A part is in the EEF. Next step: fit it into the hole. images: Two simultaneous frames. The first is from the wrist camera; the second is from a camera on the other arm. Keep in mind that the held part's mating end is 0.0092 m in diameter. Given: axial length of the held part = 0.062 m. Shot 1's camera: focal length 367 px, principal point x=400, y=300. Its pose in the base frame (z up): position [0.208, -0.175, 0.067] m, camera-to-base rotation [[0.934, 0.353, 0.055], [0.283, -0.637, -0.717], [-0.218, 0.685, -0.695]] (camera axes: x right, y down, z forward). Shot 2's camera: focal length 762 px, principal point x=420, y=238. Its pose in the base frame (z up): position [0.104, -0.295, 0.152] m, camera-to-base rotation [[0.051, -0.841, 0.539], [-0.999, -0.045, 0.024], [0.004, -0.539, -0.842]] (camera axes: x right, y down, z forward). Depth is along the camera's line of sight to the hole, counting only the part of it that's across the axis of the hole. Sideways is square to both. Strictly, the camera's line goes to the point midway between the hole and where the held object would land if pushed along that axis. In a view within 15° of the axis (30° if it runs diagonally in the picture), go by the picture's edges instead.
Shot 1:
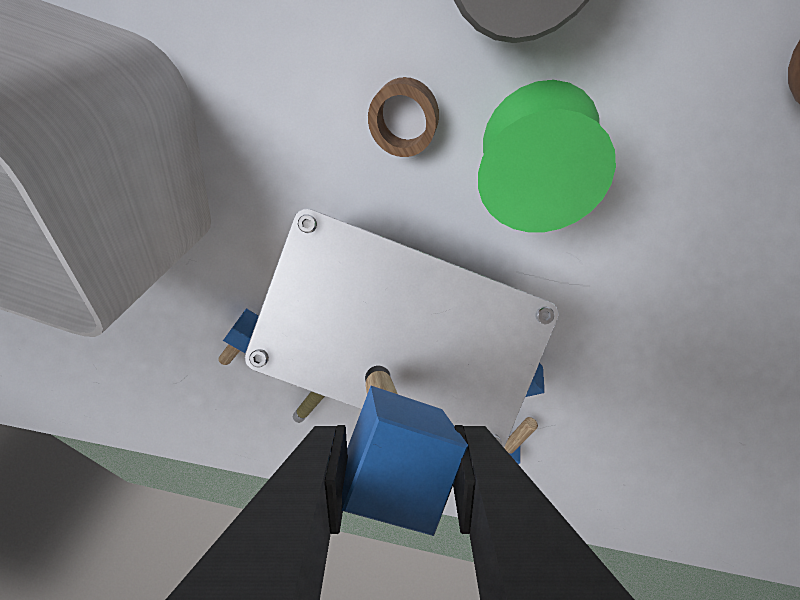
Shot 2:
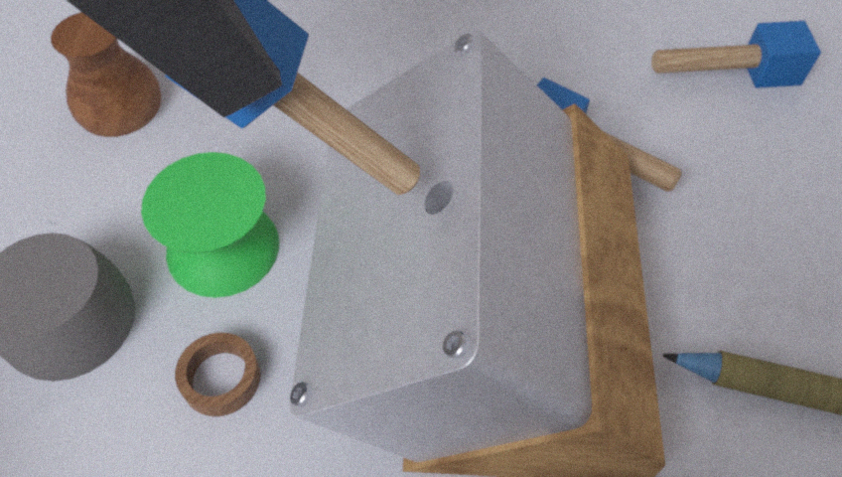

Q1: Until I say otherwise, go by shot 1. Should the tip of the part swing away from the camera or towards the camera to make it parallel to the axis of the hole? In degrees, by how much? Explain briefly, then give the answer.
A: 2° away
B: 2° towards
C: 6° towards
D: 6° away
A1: Tip at x=378, y=383
50 mm back along its center line: x=397, y=449
If it were straight, that would be at x=371, y=455
The difference has a component of 7.5 px towards the camera
At about 4.55 px/mm, that's 7.5 / 4.55 = 1.6 mm
Its rear end leans asin(1.6 / 50) = 2° that way, so its tip points away from the camera
Final answer: B

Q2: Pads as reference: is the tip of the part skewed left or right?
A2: Left

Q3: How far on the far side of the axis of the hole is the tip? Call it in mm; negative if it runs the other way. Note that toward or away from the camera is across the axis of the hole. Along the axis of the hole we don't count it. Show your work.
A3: Shot 1: tip at x=378, y=383, hole at x=378, y=378
Shot 2: tip at x=410, y=181, hole at x=438, y=197
Let g be the gap along the axis, d the offset away from shot 1's camera, and s the offset to the right in shot 1
s ≈ 0.4 mm
In shot 1 it looks 1.6 mm out along the axis: 0.29 g + 0.96 d = 1.6
In shot 2 it looks 8.0 mm out along the axis: 0.8 g - 0.28 d + 0.53 s = 8.0
Solving: g = 9.3 mm, d = -1.2 mm
Final answer: -1.2

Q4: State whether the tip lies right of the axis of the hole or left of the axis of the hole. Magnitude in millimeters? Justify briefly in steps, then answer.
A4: Tip at x=378, y=383, hole at x=378, y=378
Gap along the axis ≈ 9.3 mm
Pushed straight in, it lands at x=379, y=375
Its miss has a component of 1.0 px right
Scale that way ≈ 2.69 px/mm
Offset = 1.0 / 2.69 = 0.4 mm
Final answer: Right, 0.4 mm

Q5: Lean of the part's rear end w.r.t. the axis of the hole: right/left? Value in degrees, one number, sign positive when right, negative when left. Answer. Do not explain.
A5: 6

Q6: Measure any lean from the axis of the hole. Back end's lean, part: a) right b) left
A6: a
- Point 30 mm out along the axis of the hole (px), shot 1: x=374, y=408
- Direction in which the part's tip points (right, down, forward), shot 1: [-0.14, -0.06, 0.99]
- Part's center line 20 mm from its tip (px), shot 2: x=350, y=136
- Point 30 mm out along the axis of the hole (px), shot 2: x=353, y=137
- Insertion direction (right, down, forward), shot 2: [0.67, 0.43, 0.61]
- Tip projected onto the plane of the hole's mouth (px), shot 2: x=434, y=199

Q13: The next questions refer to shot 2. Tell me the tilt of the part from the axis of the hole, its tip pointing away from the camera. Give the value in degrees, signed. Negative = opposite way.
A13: -6

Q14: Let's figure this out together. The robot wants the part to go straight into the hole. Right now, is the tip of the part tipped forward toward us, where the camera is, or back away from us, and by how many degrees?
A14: Forward toward us, 6 degrees.
